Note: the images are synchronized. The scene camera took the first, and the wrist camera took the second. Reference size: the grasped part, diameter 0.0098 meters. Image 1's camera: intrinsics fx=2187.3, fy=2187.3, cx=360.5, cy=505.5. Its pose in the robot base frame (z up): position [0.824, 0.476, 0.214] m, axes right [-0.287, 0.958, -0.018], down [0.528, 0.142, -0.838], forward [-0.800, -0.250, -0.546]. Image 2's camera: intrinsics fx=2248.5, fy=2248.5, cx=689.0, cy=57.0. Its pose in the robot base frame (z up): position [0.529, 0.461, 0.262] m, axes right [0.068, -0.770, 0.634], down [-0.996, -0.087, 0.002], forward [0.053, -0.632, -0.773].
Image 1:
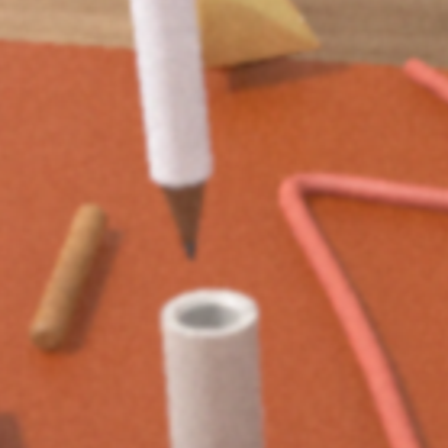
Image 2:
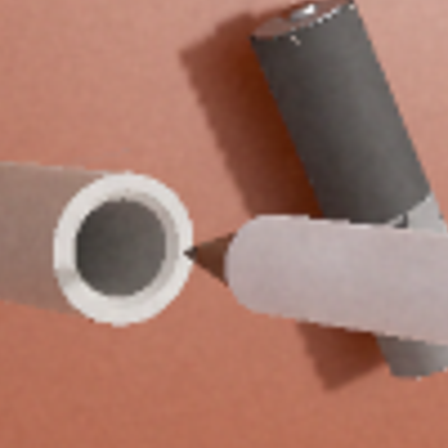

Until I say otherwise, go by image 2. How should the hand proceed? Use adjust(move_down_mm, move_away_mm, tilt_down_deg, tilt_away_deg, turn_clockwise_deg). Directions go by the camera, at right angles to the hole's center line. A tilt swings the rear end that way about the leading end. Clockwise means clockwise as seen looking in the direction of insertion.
adjust(0.6, -2.5, 0, -2, 0)
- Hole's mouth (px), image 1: [209, 312]
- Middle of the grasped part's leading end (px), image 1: [191, 260]
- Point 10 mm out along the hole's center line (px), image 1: [206, 259]
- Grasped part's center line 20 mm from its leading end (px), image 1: [179, 149]
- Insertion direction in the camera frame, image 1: [0.02, 0.84, 0.55]
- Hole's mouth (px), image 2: [124, 248]
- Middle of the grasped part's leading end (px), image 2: [188, 252]
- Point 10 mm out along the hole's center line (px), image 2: [167, 255]
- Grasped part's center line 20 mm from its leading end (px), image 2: [291, 267]
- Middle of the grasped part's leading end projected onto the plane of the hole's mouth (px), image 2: [146, 246]
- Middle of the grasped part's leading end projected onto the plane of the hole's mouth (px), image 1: [195, 312]
